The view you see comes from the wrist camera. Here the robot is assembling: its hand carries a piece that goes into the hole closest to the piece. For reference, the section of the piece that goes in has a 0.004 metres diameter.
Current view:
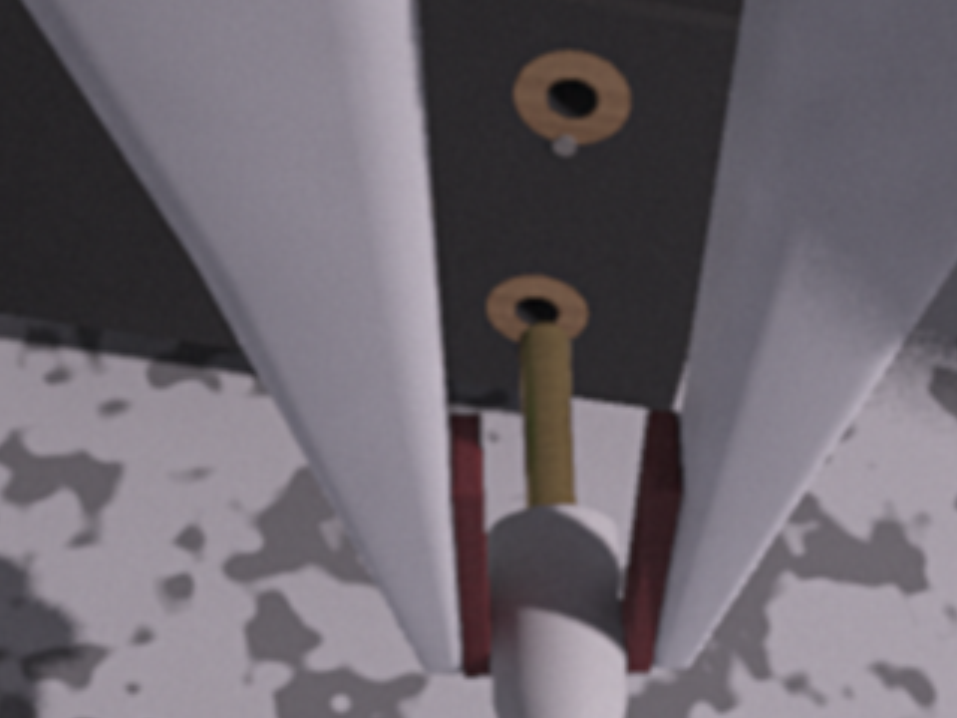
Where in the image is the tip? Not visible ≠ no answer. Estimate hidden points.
x=543, y=332

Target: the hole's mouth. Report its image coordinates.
x=572, y=98

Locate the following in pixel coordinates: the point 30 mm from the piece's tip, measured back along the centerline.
x=558, y=680

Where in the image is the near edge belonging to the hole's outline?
x=574, y=76

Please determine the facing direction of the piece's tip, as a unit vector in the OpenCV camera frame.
[-0.05, -0.95, 0.31]

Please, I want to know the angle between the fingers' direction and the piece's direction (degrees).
90°

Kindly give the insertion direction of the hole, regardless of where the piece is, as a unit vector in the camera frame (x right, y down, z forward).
[0.05, -0.90, 0.43]

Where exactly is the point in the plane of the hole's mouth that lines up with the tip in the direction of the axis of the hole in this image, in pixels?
x=566, y=96

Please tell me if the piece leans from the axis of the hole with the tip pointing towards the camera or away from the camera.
towards

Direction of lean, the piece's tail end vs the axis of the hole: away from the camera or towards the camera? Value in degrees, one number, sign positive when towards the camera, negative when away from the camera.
-7

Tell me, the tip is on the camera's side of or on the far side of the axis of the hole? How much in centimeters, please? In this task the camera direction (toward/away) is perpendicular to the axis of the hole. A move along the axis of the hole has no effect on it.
camera's side, 0.01 cm

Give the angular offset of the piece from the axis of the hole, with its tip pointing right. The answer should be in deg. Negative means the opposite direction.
-7

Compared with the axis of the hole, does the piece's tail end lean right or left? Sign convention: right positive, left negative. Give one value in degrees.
7
